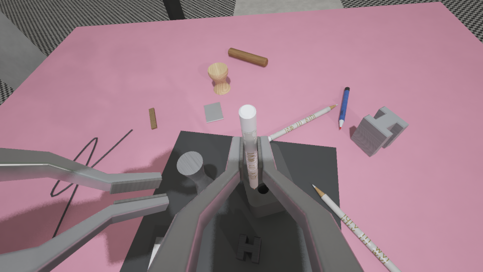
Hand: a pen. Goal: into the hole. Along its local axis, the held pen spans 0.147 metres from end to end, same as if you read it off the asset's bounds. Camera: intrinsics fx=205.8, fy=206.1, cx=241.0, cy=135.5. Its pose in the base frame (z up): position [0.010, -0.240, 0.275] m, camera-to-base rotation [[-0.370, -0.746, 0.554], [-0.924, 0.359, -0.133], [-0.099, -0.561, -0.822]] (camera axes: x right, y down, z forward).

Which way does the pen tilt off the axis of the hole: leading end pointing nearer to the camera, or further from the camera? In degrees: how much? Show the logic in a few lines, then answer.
Leading end at (254, 188)
50 mm back along its center line: (253, 174)
If it were straight, that would be at (251, 169)
The difference has a component of 5.3 px nearer to the camera
At about 1.04 px/mm, that's 5.3 / 1.04 = 5.1 mm
Its top leans asin(5.1 / 50) = 6° that way, so its leading end points further from the camera
=> 6 deg further

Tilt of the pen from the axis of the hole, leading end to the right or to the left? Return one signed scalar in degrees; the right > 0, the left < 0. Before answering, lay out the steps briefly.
Leading end at (254, 188)
50 mm back along its center line: (253, 174)
If it were straight, that would be at (251, 169)
The difference has a component of 1.0 px to the right
At about 1.13 px/mm, that's 1.0 / 1.13 = 0.9 mm
Its top leans asin(0.9 / 50) = 1° that way, so its leading end points to the left
=> -1

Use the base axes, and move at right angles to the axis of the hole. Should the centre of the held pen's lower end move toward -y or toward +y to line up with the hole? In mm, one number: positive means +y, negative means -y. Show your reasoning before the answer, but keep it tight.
Move to the right ≈ 9.7 mm, along [-0.34, -0.94, 0.00]
Move further from the camera ≈ 2.4 mm, along [0.94, -0.34, 0.00]
y: 9.7 × -0.94 + 2.4 × -0.34 = -9.9 mm
=> -9.9

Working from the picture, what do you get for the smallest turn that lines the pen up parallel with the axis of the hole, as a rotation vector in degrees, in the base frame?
[1, 6, 0]

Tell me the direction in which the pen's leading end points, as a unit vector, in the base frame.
[0.10, -0.02, -0.99]

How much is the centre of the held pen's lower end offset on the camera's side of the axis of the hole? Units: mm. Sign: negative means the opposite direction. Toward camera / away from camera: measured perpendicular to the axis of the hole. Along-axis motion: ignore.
+2.4

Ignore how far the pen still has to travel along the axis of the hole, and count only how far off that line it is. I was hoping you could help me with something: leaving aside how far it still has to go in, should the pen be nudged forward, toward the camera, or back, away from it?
back

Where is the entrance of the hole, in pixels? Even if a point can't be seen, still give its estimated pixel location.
(263, 188)

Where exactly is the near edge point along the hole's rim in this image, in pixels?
(263, 193)

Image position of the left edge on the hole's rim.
(257, 188)

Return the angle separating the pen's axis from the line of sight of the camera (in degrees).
14

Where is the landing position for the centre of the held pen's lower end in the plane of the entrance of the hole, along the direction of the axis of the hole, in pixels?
(254, 190)
